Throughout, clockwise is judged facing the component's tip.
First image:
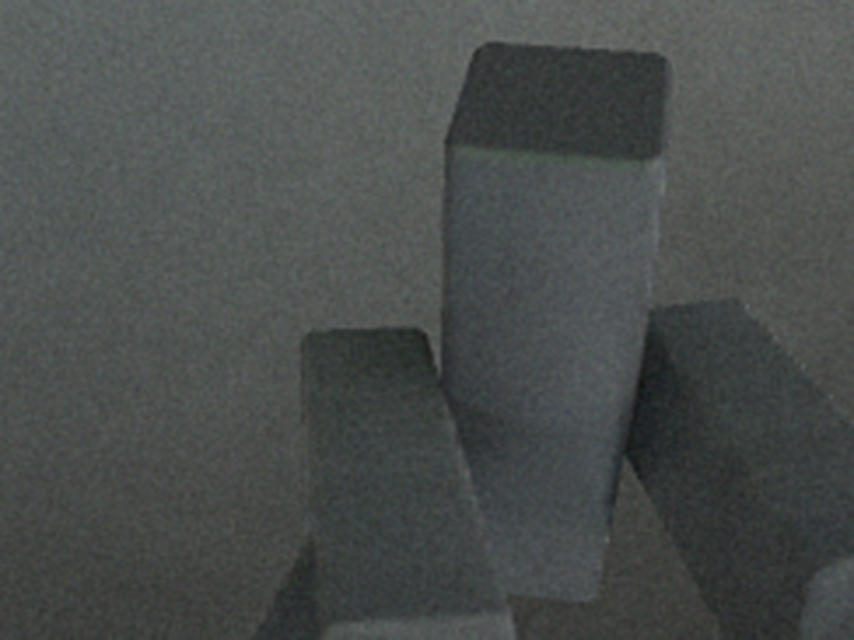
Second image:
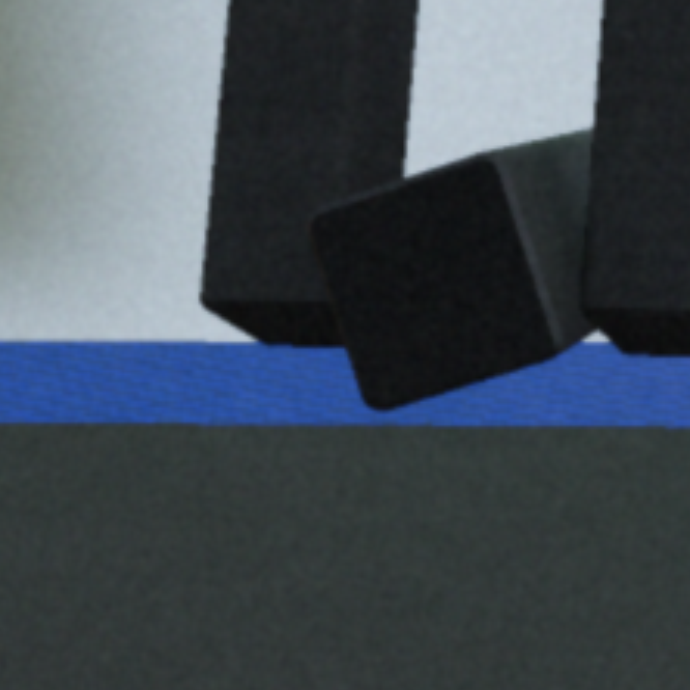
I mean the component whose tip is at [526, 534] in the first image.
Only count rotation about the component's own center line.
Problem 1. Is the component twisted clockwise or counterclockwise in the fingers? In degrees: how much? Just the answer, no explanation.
18.3 deg counterclockwise
